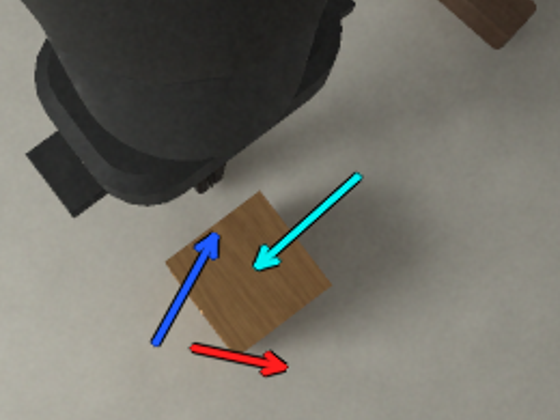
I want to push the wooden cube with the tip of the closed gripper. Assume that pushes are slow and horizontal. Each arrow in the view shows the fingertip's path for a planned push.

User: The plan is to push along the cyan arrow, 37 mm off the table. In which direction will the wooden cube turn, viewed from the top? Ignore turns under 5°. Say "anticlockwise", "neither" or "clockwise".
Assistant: neither
